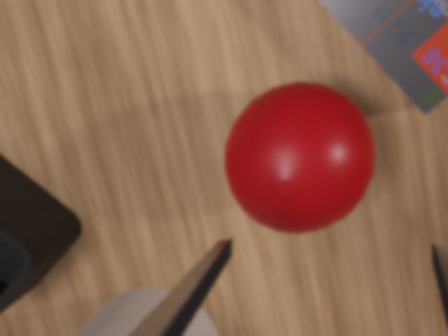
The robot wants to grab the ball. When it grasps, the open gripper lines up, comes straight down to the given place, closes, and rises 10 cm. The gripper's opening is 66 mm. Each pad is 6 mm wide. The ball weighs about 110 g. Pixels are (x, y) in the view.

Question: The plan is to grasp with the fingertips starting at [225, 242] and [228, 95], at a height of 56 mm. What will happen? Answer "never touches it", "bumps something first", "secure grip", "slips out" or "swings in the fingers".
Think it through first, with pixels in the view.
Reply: Way in: clear.
The fingers overlap it by 3 mm from their tips.
They meet a corner or a slope.
That's too steep for friction to hold.
Answer: slips out
